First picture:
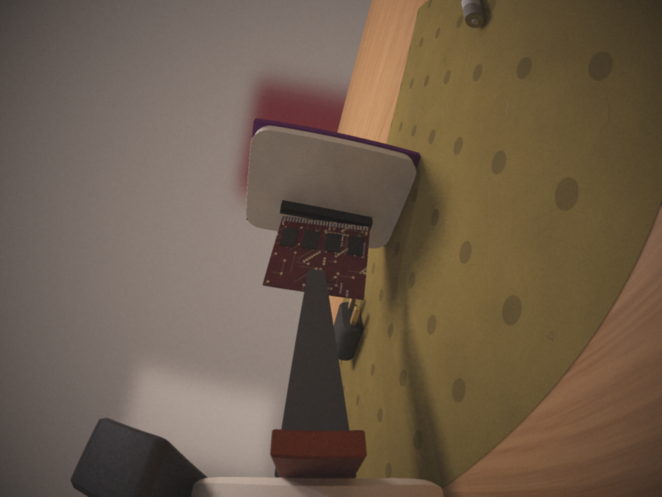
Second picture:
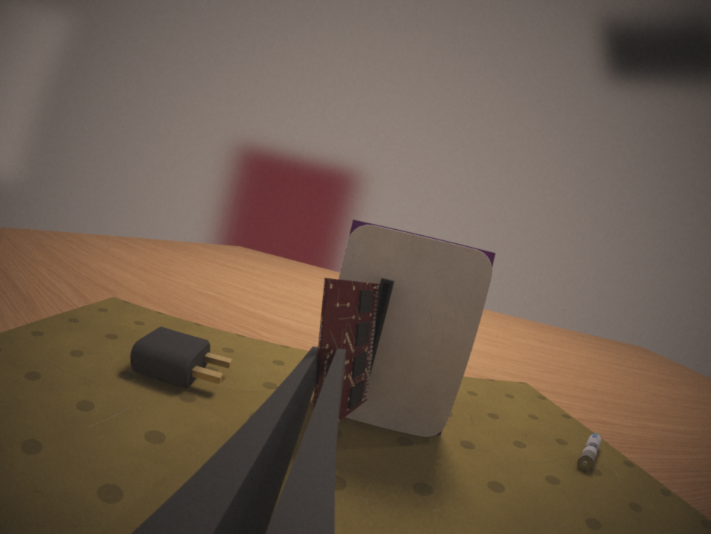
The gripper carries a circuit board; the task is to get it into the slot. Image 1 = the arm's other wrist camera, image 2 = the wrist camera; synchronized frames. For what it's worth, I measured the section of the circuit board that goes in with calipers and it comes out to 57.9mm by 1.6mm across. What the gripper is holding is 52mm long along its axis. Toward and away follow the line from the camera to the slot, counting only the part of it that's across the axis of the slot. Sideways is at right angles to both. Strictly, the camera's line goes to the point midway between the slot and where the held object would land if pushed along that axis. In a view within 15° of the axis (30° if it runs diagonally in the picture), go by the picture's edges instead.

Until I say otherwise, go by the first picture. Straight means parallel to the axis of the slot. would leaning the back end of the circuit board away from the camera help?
no
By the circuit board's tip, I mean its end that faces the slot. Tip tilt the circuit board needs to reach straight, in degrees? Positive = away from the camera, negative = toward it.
+14°
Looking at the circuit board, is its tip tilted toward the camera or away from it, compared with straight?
toward
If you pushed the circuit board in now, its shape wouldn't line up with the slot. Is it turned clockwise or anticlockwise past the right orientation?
It's turned anticlockwise past it.
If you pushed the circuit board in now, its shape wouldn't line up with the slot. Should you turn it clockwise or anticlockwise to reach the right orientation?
Turn it clockwise.
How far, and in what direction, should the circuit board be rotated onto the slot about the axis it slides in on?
9 degrees clockwise
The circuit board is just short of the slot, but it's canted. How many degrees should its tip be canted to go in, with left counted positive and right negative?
+5°
